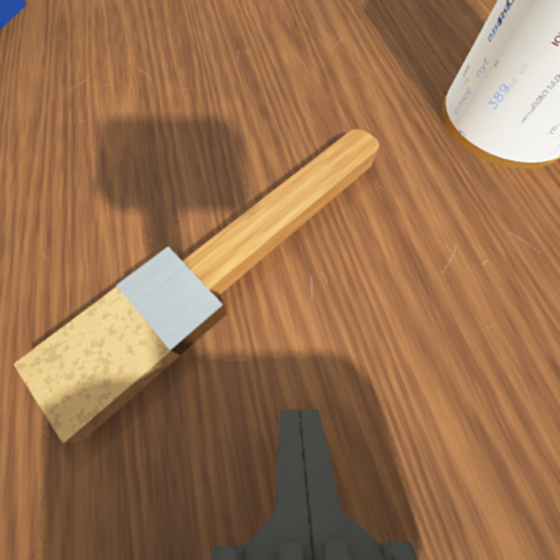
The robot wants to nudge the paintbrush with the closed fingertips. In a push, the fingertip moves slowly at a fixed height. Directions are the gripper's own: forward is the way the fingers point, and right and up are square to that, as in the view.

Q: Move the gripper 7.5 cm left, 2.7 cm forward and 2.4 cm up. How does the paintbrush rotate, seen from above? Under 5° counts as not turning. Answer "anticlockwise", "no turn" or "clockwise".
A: clockwise

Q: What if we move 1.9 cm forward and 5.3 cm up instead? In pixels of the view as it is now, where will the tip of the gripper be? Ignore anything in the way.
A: [298, 266]

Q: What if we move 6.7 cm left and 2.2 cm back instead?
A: [85, 483]

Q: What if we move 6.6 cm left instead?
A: [120, 422]

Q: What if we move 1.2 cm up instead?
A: [299, 394]
